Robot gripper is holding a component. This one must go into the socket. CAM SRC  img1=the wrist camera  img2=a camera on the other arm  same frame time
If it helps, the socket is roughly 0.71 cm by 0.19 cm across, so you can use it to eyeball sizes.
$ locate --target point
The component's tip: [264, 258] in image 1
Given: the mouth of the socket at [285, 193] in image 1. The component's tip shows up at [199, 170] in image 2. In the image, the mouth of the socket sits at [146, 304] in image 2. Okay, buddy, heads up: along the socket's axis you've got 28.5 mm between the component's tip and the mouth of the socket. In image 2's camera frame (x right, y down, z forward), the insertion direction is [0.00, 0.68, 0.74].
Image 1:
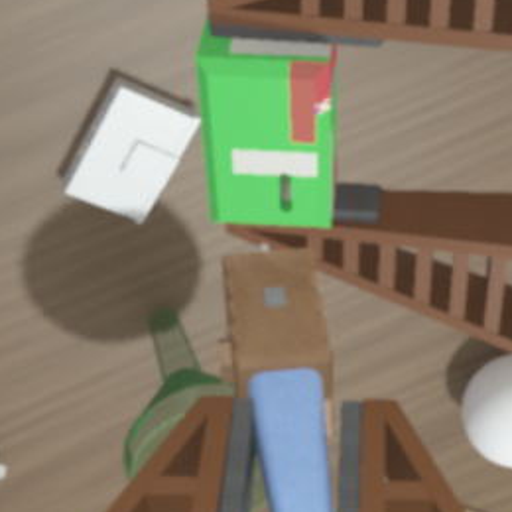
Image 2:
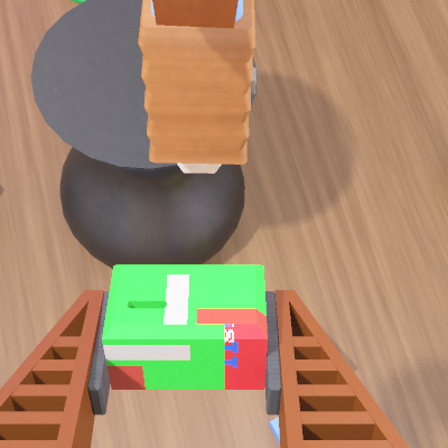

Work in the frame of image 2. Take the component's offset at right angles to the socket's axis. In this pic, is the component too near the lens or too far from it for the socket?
Too near
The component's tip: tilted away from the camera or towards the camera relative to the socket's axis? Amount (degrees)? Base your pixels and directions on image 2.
away, 12 degrees
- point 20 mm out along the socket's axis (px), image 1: [271, 277]
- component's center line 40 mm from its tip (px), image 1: [297, 481]
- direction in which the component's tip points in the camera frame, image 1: [-0.14, -0.71, 0.69]
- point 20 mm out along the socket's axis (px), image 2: [136, 214]
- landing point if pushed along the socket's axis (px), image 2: [203, 306]
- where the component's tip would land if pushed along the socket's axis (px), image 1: [286, 135]
